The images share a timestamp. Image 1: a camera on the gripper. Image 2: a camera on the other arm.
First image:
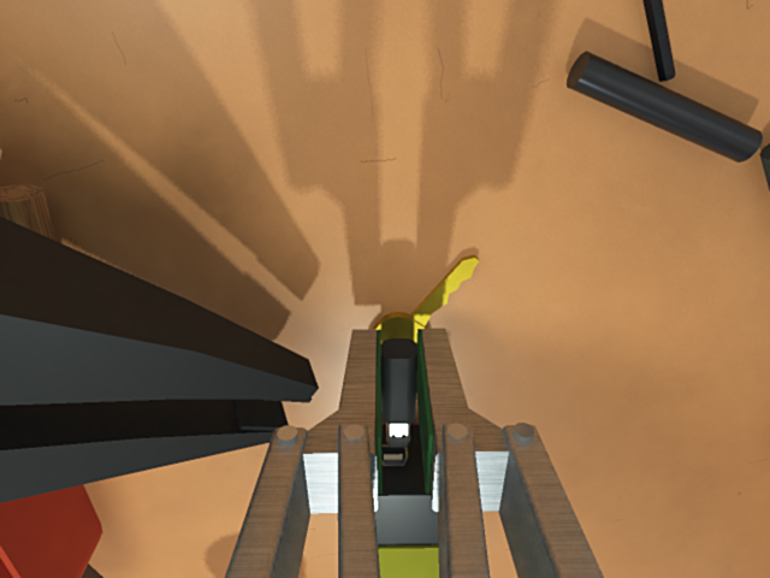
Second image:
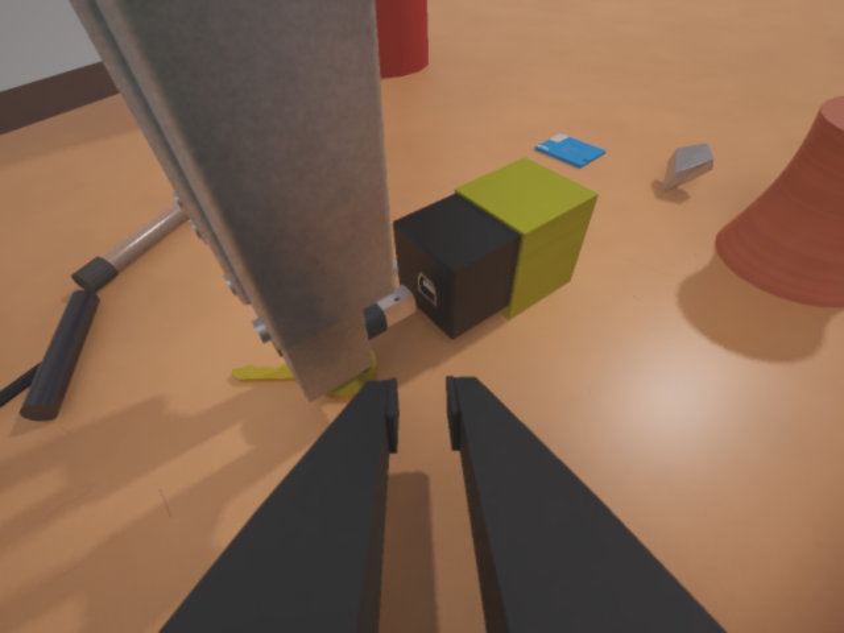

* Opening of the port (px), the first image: (393, 455)
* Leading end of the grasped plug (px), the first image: (398, 439)
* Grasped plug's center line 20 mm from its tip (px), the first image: (398, 395)
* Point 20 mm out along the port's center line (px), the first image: (393, 412)
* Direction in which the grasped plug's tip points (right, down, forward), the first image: [0.01, 0.86, 0.52]
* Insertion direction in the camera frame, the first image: [0.01, 0.86, 0.52]
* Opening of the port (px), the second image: (427, 288)
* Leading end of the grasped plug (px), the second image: (409, 296)
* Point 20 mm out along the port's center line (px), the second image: (375, 316)
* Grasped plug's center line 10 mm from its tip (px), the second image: (383, 310)
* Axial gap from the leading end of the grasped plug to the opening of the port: 6.2 mm
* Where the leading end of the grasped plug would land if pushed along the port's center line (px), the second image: (424, 288)
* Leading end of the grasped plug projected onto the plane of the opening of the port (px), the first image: (398, 452)
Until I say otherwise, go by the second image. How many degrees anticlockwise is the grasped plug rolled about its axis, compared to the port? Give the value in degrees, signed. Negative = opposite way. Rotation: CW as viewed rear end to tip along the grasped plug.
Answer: 0
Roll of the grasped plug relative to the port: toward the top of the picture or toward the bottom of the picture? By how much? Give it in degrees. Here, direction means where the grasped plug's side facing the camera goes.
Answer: 0°
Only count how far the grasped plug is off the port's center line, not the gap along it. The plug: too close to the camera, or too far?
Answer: Too far
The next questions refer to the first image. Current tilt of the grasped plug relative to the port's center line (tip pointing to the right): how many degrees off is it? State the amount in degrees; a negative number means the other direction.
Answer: 0
